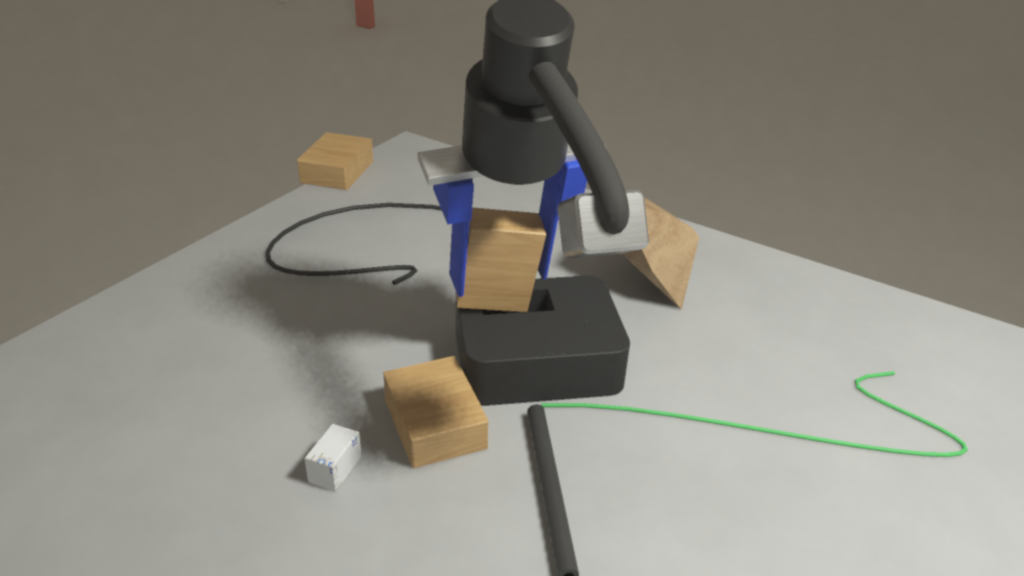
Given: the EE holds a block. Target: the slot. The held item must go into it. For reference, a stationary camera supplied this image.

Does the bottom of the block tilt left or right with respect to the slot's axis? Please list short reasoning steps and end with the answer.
Bottom at (490,299)
50 mm back along its center line: (503,238)
If it were straight, that would be at (492,235)
The difference has a component of 11.2 px right
At about 1.57 px/mm, that's 11.2 / 1.57 = 7.1 mm
Its tail end leans asin(7.1 / 50) = 8° that way, so its bottom points left
Answer: left
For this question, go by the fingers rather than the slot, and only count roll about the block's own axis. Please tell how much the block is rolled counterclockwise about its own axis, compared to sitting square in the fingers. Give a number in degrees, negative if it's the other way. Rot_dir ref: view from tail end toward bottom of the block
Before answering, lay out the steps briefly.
Across its bottom, its midline runs from (457,296) to (523,301)
Square in the fingers, that would run from (458,302) to (521,296)
So it's rolled about 14° clockwise
Answer: -14
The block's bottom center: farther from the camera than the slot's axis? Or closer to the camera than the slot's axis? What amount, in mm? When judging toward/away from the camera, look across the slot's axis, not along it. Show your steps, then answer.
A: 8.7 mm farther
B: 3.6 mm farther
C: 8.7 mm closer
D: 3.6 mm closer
Bottom at (490,299), slot at (516,301)
Gap along the axis ≈ 4.0 mm
Pushed straight in, it lands at (490,304)
Its miss has a component of 3.1 px closer to the camera
Scale that way ≈ 0.86 px/mm
Offset = 3.1 / 0.86 = 3.6 mm
Answer: D
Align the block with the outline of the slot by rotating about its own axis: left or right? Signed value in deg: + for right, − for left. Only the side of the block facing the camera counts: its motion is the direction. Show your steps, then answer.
Across its bottom, its midline runs from (457,296) to (523,301)
Matched to the slot, that would run from (457,297) to (523,300)
So it's rolled about 2° left
Answer: 2
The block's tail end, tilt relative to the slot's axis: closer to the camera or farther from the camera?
closer
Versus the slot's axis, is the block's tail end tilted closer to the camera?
yes
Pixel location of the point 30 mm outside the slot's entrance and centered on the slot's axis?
(517,264)
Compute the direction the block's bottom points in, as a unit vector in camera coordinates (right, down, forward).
[-0.17, 0.78, 0.61]
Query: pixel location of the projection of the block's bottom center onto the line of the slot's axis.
(516,296)
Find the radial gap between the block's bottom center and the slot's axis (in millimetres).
17.7
